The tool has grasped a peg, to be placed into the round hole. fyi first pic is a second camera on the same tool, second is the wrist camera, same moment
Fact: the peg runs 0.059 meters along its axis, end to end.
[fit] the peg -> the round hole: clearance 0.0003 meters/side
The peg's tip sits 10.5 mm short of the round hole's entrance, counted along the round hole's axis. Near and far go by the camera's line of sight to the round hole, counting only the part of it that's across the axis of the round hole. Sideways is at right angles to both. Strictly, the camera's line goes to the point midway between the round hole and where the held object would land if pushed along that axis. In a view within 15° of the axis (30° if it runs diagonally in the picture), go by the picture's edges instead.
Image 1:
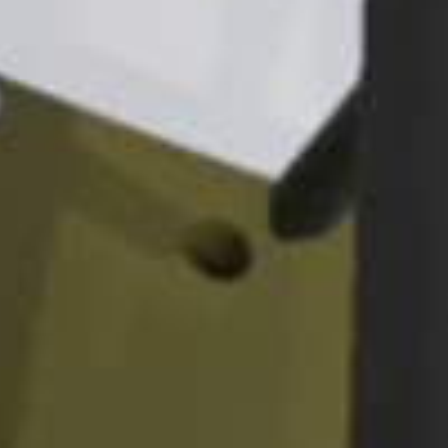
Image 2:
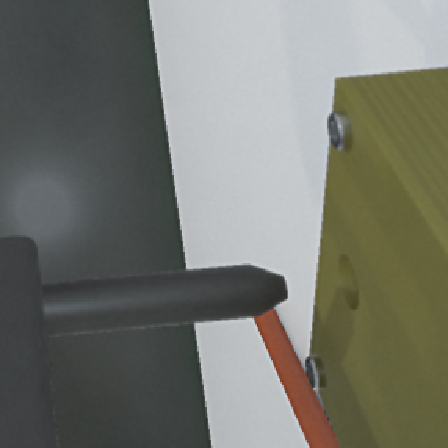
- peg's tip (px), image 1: (283, 228)
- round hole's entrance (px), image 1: (217, 248)
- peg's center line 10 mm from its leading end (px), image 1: (327, 178)
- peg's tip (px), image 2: (284, 287)
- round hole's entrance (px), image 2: (348, 281)
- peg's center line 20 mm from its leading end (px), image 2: (149, 300)
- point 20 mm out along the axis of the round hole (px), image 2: (215, 292)
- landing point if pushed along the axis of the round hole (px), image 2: (356, 281)
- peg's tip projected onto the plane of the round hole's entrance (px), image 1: (240, 277)
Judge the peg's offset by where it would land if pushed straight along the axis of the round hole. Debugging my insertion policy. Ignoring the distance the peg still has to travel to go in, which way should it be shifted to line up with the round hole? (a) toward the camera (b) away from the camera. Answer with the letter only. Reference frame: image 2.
b
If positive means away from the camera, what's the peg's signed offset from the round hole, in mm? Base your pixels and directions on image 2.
-4 mm
